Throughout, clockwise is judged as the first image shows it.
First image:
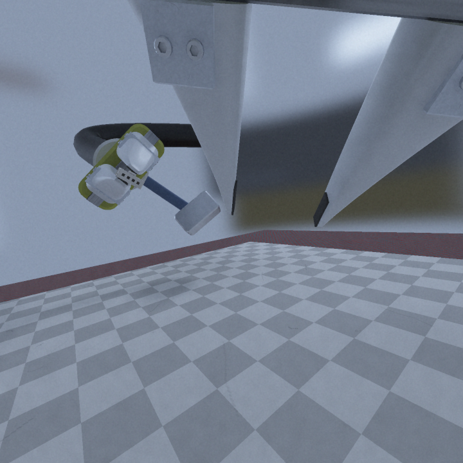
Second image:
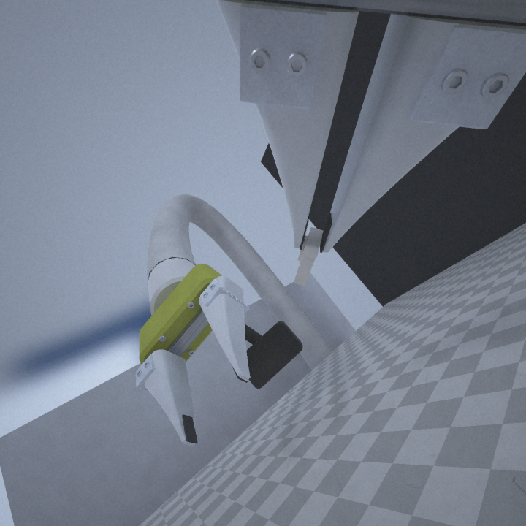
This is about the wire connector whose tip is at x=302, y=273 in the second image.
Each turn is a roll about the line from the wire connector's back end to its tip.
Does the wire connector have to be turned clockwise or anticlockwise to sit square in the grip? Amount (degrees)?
Clockwise, 11°

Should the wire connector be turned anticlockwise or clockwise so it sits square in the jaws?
Clockwise
